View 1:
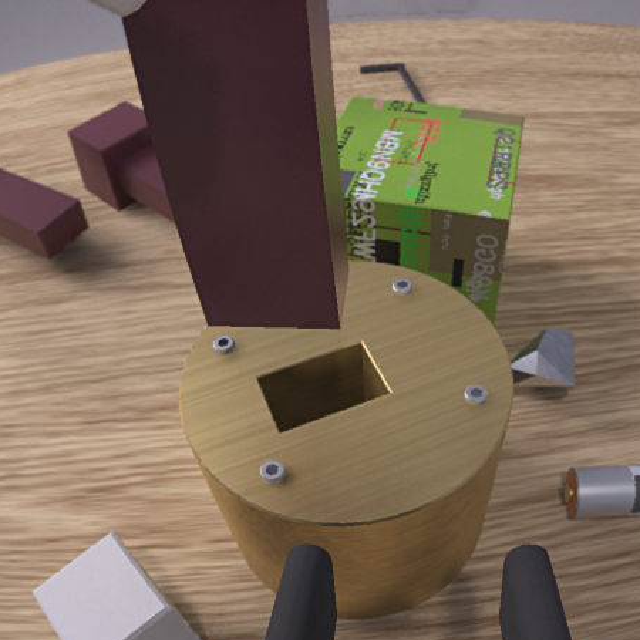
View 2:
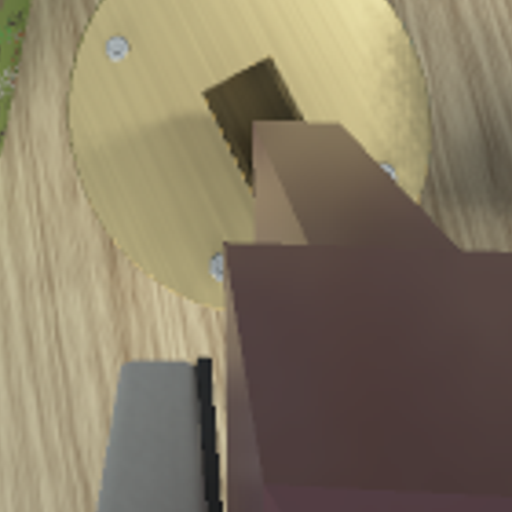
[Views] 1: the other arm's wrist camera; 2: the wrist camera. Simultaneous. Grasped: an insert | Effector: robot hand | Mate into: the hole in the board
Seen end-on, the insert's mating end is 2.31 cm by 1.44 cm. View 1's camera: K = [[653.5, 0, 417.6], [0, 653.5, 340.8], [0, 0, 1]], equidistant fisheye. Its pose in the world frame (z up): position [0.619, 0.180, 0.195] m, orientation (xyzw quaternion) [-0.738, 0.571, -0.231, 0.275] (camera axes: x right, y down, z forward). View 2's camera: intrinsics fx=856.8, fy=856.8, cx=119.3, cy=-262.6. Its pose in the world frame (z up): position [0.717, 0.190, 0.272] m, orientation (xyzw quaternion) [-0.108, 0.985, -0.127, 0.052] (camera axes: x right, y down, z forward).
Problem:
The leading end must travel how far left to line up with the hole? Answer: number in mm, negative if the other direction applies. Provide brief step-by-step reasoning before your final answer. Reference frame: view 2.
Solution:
Leading end at (297, 195), hole at (266, 133)
Gap along the axis ≈ 26.1 mm
Pushed straight in, it lands at (280, 161)
Its miss has a component of 12.2 px right
Scale that way ≈ 5.18 px/mm
Offset = 12.2 / 5.18 = 2.4 mm
Answer: 2.4
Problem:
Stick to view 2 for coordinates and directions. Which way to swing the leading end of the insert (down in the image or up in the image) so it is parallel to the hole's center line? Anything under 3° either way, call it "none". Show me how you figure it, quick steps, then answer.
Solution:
Leading end at (297, 195)
50 mm back along its center line: (361, 324)
If it were straight, that would be at (354, 312)
The difference has a component of 12.4 px down in the image
At about 10.56 px/mm, that's 12.4 / 10.56 = 1.2 mm
Its rear end leans asin(1.2 / 50) = 1° that way, so its leading end points up in the image
Answer: none
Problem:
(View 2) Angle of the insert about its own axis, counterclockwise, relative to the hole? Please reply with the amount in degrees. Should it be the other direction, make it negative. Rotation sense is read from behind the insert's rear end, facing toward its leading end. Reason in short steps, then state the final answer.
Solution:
Across its leading end, its midline runs from (260, 194) to (334, 196)
Matched to the hole, that would run from (265, 213) to (329, 177)
So it's rolled about 28° clockwise
Answer: -28
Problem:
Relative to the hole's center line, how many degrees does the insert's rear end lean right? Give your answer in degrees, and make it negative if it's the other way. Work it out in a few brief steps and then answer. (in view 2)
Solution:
Leading end at (297, 195)
50 mm back along its center line: (361, 324)
If it were straight, that would be at (354, 312)
The difference has a component of 5.7 px right
At about 9.39 px/mm, that's 5.7 / 9.39 = 0.6 mm
Its rear end leans asin(0.6 / 50) = 1° that way, so its leading end points left
Answer: 1
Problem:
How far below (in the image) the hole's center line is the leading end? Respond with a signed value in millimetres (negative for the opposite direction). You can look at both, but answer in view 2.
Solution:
5.0
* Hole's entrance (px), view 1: (322, 384)
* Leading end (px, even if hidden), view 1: (280, 302)
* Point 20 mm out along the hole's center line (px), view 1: (313, 317)
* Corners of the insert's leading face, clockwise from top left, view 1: (232, 278), (342, 279), (334, 328), (217, 326)
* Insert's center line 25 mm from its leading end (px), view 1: (258, 185)
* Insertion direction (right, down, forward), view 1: [-0.03, 0.67, 0.74]
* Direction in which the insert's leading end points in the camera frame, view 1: [0.00, 0.66, 0.75]
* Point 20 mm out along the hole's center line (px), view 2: (277, 154)
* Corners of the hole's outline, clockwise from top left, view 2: (203, 93), (270, 56), (332, 174), (263, 213)
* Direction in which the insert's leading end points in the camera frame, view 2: [0.06, 0.24, 0.97]
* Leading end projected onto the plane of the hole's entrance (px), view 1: (297, 392)
